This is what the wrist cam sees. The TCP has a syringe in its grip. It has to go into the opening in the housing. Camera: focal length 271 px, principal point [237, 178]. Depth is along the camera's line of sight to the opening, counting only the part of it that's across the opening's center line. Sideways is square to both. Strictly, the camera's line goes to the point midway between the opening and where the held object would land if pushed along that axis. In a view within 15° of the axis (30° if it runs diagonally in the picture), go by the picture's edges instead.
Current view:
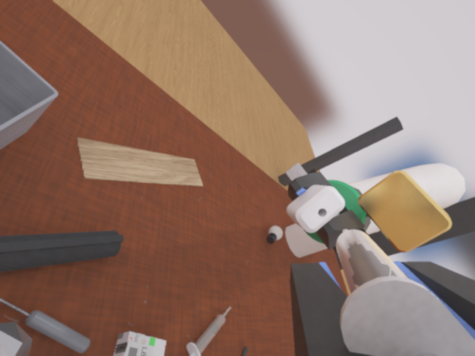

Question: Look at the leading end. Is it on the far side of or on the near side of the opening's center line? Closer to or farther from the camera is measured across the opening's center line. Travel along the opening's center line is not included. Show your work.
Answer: Leading end at [345, 232], opening at [322, 212]
Gap along the axis ≈ 18.6 mm
Pushed straight in, it lands at [329, 224]
Its miss has a component of 11.8 px to the far side
Scale that way ≈ 2.05 px/mm
Offset = 11.8 / 2.05 = 5.8 mm
Answer: Far side

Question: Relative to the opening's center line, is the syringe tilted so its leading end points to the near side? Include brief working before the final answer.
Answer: Leading end at [345, 232]
50 mm back along its center line: [370, 273]
If it were straight, that would be at [434, 276]
The difference has a component of 53.8 px to the near side
At about 4.21 px/mm, that's 53.8 / 4.21 = 12.8 mm
Its tail end leans asin(12.8 / 50) = 15° that way, so its leading end points to the far side
Answer: No
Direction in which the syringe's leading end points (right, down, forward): [0.27, 0.00, 0.96]
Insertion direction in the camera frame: [-0.01, 0.00, 1.00]
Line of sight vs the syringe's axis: 12°
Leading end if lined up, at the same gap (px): [337, 218]
